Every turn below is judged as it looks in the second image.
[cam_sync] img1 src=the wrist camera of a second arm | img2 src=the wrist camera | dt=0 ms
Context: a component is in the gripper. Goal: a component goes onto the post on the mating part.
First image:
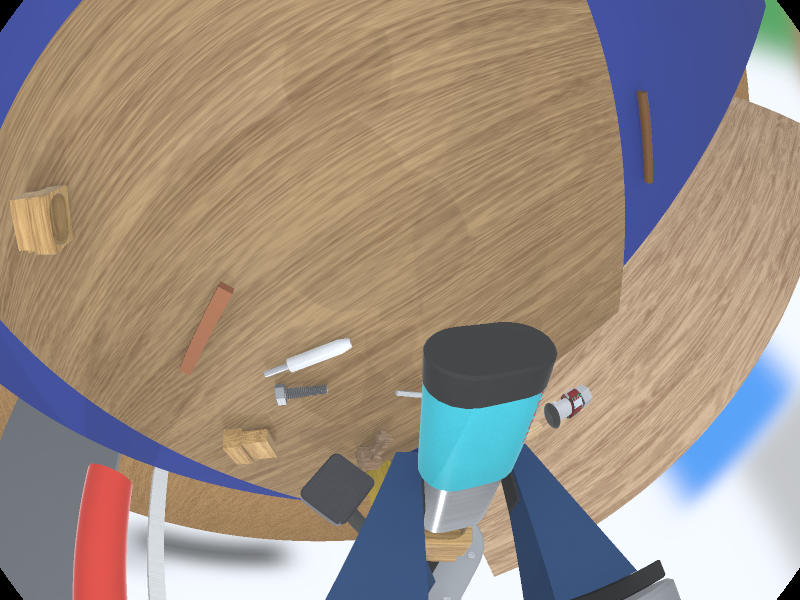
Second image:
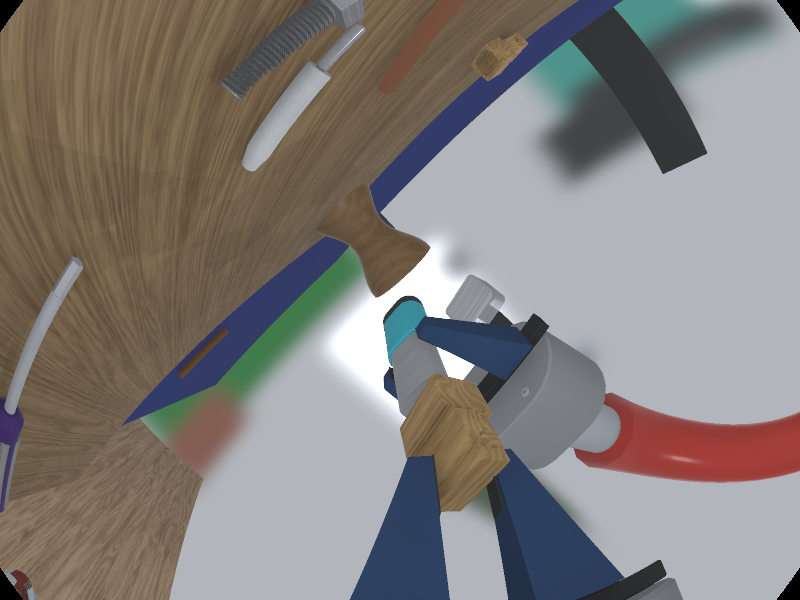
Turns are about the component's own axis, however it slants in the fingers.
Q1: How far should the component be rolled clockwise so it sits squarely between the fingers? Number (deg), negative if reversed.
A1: -24

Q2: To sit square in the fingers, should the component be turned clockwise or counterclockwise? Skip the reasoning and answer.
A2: counterclockwise

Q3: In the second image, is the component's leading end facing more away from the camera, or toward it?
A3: away
